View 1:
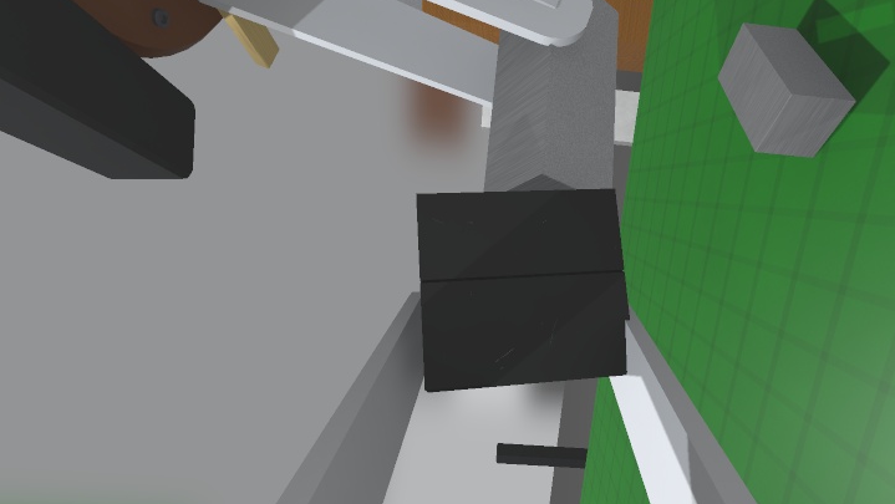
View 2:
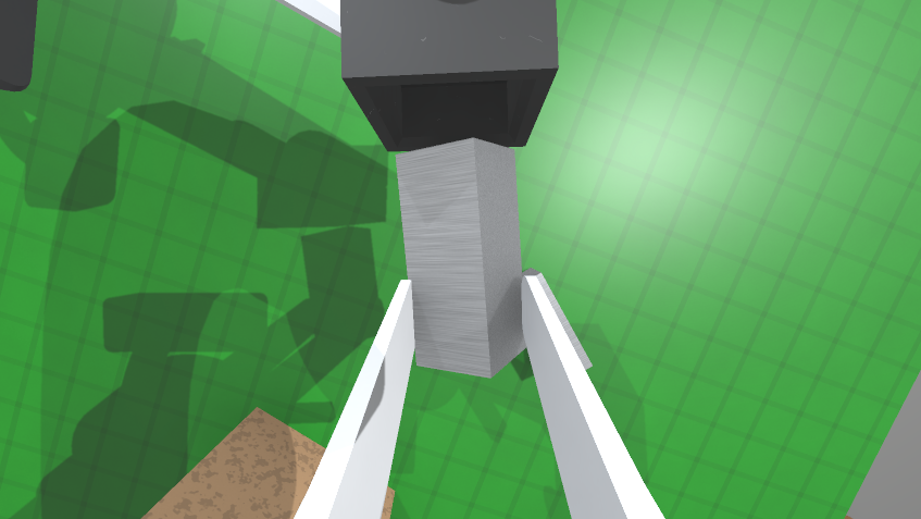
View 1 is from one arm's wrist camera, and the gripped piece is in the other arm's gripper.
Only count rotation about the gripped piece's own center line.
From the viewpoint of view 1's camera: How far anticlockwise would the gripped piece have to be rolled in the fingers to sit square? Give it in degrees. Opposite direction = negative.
31

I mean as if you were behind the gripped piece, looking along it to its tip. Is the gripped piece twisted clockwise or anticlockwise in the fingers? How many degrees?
Anticlockwise, 31°

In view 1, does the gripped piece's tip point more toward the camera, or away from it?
Toward

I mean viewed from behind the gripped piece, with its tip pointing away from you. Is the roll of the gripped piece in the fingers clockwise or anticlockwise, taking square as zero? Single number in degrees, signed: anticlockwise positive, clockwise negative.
31

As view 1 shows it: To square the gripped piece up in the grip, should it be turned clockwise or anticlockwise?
Anticlockwise
